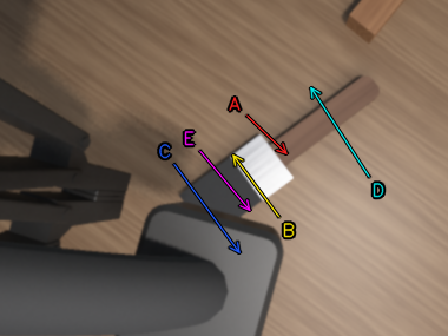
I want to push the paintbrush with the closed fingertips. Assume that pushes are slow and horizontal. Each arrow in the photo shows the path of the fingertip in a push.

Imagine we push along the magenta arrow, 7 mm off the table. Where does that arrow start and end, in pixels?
From (200, 151) to (249, 210)

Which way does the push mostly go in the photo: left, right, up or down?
down

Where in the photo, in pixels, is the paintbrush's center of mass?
(272, 159)

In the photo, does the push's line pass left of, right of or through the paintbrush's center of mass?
Left of it

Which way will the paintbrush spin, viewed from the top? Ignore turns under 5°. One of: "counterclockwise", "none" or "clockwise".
counterclockwise
